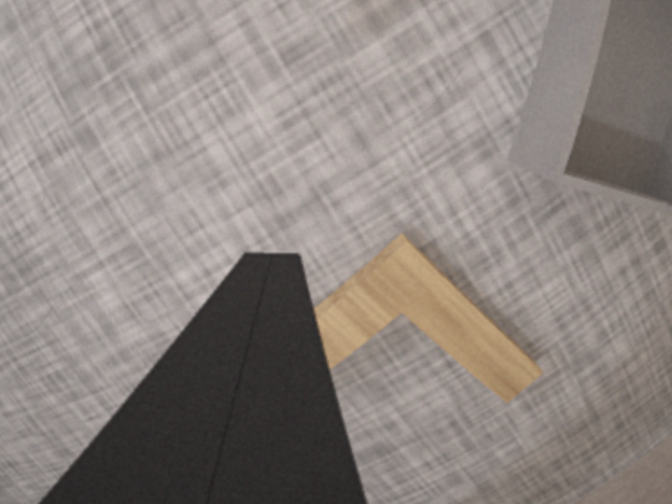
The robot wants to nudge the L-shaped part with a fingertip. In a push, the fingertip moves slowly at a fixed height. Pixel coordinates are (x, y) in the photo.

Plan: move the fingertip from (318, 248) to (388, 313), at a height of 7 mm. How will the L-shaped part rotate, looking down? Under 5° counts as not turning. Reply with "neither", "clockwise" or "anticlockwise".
neither
